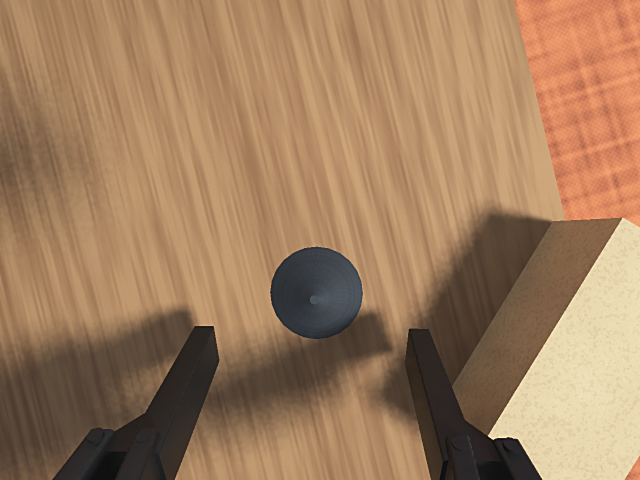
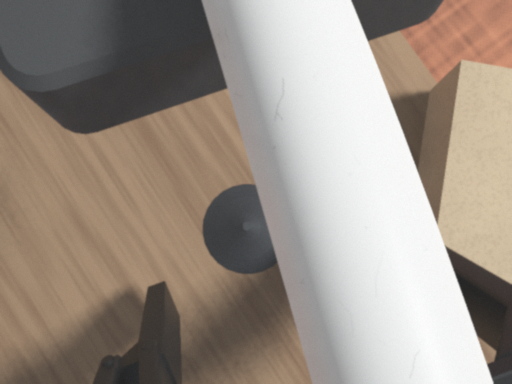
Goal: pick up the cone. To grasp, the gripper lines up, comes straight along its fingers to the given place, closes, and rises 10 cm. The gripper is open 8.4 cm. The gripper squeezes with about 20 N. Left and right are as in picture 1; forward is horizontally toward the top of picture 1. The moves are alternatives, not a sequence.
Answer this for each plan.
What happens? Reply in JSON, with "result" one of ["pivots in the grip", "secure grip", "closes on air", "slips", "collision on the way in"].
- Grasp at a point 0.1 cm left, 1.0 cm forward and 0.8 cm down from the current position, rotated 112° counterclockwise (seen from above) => {"result": "slips"}
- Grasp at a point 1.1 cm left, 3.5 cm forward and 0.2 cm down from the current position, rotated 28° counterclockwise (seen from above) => {"result": "closes on air"}
